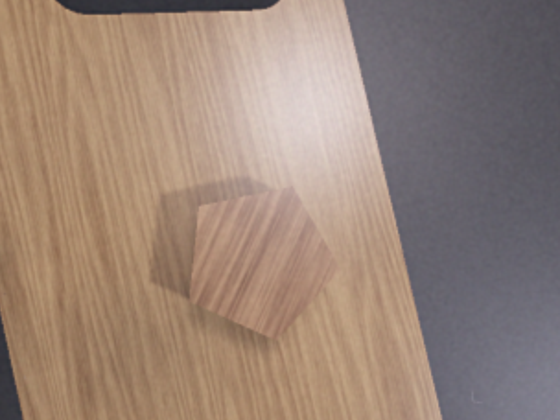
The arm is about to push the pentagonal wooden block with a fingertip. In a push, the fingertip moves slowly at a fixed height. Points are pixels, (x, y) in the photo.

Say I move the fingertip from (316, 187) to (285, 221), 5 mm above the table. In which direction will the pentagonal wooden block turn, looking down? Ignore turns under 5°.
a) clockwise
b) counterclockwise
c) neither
c
